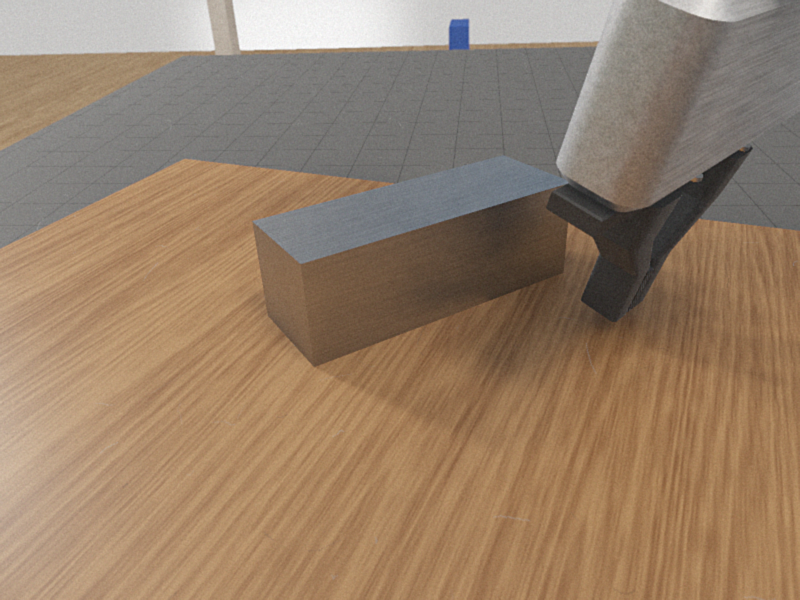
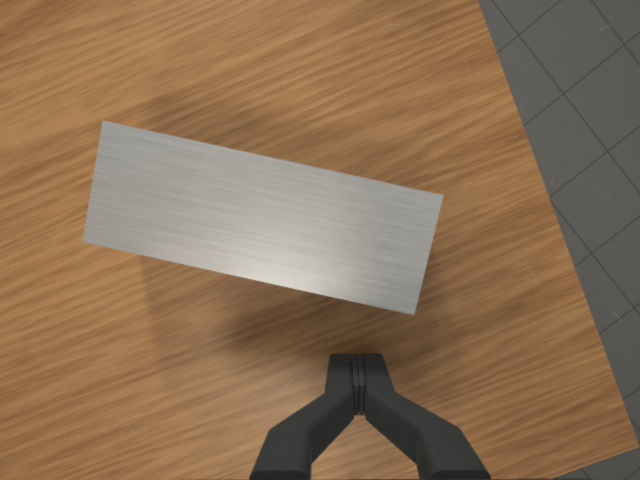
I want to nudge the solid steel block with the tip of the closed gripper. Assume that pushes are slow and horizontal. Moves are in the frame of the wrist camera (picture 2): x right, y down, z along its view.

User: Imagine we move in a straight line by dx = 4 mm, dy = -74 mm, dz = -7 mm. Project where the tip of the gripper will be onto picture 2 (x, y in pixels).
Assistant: (367, 189)

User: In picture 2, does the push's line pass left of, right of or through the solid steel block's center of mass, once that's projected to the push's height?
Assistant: Right of it

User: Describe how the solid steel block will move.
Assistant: It slides, and turns counterclockwise by about 35° (seen from above).

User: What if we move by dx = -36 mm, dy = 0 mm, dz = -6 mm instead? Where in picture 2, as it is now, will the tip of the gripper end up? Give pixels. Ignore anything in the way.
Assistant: (269, 372)
